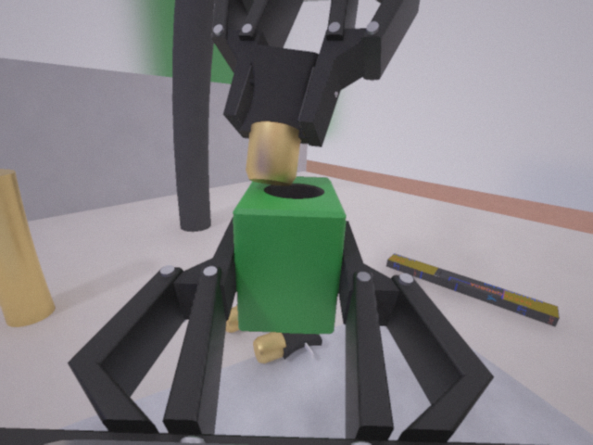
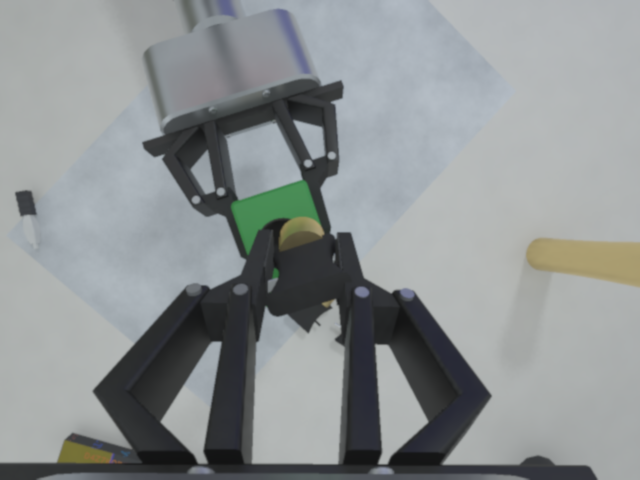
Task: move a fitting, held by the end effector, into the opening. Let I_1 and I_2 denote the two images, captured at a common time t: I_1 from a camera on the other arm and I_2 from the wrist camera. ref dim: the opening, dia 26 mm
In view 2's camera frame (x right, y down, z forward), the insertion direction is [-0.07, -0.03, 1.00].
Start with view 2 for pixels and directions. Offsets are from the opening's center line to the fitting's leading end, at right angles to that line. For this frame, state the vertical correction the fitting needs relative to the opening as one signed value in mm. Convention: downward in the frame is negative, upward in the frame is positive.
-5 mm

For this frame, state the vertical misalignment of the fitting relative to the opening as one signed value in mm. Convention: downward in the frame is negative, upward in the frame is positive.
+5 mm

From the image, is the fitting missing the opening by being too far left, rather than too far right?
No

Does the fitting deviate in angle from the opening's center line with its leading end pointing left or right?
left

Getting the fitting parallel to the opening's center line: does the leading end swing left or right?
right

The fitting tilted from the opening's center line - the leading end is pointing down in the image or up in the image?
up

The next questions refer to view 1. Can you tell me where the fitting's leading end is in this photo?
(270, 182)

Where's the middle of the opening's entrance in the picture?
(294, 190)

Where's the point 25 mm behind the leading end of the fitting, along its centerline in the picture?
(276, 126)

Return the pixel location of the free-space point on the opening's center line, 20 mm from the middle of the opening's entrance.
(295, 145)

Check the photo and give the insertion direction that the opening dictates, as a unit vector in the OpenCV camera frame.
[-0.04, 0.93, 0.37]

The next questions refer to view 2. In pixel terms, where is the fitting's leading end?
(301, 235)

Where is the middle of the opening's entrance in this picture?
(283, 243)

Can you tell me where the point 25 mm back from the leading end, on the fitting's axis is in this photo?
(304, 255)

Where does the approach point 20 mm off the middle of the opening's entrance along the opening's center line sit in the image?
(281, 245)

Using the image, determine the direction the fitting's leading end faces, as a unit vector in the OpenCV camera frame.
[-0.10, -0.39, 0.92]

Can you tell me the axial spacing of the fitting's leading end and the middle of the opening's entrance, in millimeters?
4 mm

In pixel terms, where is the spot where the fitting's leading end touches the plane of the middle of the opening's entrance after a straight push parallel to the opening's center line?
(301, 234)

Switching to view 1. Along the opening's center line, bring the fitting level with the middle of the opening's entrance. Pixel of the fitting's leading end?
(270, 190)
